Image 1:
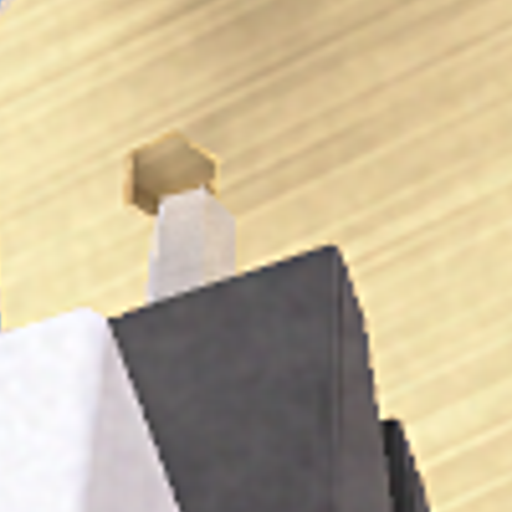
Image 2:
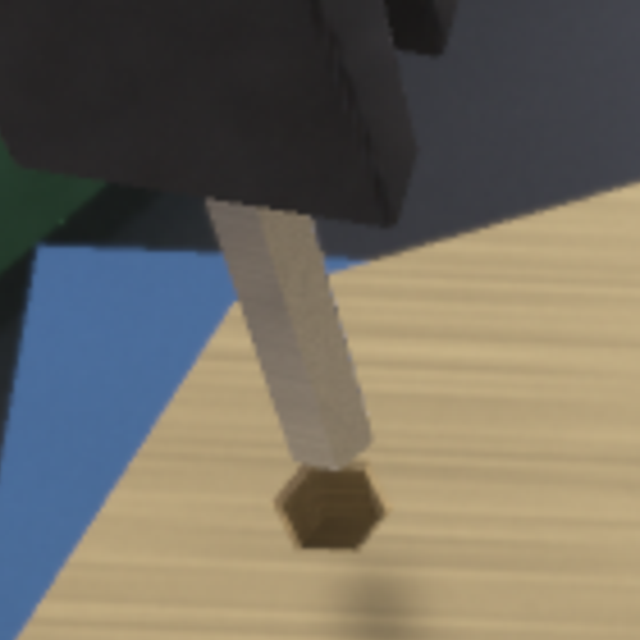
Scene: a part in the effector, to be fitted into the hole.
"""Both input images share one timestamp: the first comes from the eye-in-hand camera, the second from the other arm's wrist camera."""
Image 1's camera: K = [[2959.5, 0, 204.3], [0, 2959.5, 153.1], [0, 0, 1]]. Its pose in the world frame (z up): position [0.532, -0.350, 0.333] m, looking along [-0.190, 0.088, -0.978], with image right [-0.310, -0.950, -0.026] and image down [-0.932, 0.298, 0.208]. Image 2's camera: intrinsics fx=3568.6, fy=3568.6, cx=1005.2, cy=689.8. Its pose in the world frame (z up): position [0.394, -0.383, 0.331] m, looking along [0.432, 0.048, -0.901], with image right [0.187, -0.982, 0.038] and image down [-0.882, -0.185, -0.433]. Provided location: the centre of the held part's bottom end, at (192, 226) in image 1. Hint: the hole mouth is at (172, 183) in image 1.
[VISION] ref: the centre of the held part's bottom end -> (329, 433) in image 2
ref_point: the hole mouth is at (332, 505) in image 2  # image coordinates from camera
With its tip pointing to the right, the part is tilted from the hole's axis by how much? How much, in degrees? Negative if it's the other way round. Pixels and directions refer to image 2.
+1
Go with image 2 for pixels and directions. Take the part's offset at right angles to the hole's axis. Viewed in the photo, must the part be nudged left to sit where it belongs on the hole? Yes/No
Yes
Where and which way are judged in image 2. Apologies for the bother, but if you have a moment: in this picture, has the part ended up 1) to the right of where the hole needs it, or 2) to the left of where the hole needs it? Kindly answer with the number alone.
1
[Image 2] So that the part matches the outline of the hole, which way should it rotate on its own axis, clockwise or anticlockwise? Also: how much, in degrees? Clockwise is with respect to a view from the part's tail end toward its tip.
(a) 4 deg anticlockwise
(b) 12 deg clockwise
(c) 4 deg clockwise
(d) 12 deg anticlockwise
d
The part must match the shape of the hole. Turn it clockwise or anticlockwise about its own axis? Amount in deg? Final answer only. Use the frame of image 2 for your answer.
12 deg anticlockwise
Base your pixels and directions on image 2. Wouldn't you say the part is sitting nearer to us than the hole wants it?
Yes
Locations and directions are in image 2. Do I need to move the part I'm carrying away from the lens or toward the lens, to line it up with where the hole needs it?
I need to move it away from the lens.
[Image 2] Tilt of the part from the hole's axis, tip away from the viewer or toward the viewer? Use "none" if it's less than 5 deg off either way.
none
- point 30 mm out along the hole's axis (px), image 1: (153, 294)
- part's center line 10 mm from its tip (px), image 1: (191, 270)
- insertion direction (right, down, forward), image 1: [0.03, -0.21, 0.98]
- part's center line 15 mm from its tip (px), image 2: (291, 310)
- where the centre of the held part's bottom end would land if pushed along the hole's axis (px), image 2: (352, 521)
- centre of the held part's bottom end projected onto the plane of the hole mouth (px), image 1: (197, 189)
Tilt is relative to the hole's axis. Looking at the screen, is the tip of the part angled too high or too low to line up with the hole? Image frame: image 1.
Too high
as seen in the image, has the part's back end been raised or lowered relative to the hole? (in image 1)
it's been lowered.
